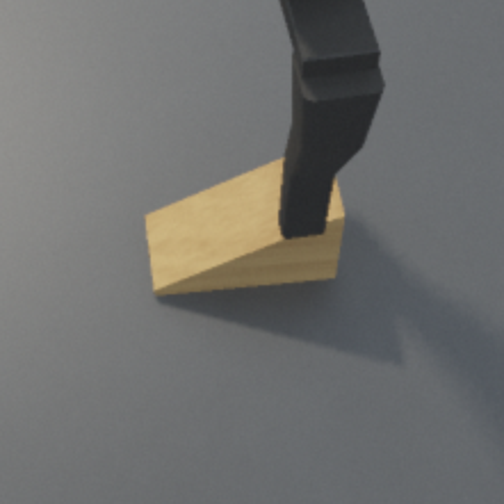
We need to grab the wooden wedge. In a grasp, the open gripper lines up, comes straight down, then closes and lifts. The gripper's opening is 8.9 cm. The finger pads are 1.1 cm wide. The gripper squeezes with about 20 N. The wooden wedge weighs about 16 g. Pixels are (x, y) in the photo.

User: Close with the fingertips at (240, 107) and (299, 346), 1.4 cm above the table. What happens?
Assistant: It's held firmly, and lifts cleanly.
